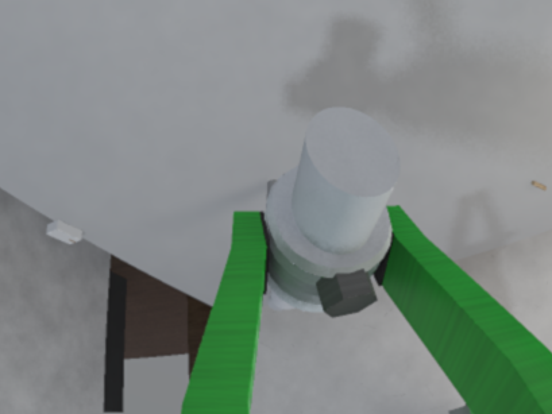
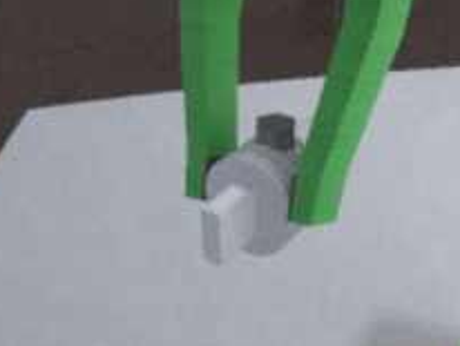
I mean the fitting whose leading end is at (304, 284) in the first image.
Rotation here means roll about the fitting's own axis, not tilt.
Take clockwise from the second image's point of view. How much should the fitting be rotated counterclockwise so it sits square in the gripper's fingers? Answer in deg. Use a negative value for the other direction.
+6.6

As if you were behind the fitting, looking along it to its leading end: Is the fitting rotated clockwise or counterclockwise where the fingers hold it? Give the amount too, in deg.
counterclockwise, 6.6 deg

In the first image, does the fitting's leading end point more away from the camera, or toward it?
away

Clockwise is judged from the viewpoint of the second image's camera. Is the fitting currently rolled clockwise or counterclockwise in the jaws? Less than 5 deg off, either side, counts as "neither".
clockwise
